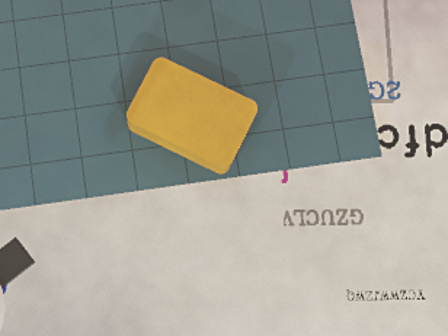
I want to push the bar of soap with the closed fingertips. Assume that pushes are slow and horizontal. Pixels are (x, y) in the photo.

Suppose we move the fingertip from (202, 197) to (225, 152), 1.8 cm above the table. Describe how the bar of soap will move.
It slides, and turns counterclockwise by about 15° (seen from above).

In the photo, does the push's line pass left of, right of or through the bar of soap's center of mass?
Right of it

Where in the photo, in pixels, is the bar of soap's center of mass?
(191, 116)

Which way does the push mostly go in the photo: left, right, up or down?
up
